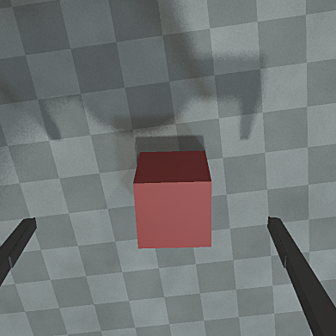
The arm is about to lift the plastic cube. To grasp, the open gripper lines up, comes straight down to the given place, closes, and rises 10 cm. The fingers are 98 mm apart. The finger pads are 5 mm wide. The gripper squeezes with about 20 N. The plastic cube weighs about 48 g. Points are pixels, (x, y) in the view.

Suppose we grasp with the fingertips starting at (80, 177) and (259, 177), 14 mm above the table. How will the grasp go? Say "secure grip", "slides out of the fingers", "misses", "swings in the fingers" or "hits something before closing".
secure grip
